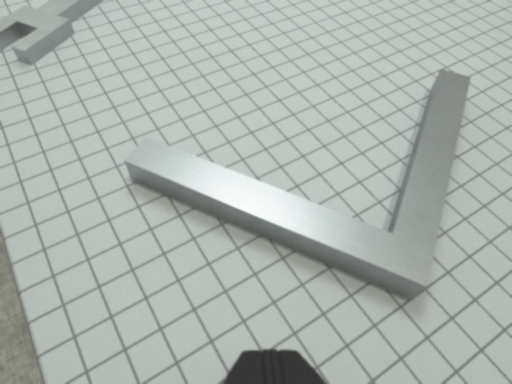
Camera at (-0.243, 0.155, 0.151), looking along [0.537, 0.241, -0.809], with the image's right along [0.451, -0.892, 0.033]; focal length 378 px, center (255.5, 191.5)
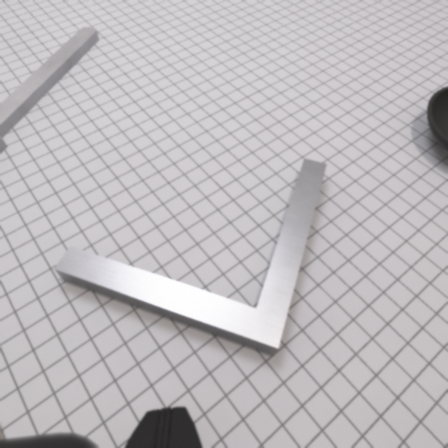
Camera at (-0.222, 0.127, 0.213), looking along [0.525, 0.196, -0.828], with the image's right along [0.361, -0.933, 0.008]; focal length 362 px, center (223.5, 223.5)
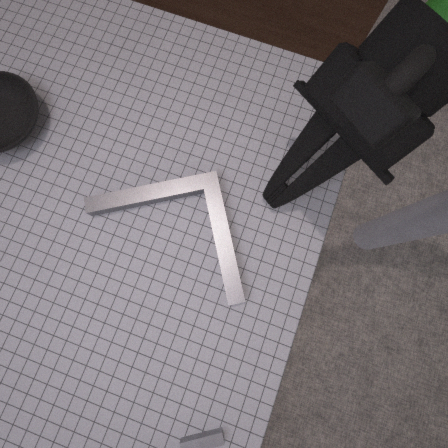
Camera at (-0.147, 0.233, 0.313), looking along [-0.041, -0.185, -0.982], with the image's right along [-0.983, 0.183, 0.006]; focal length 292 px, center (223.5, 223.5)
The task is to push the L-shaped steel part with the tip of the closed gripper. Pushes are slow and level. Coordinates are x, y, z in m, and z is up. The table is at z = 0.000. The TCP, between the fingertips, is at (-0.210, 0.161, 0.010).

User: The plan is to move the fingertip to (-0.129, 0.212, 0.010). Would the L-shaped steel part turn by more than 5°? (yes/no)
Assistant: yes
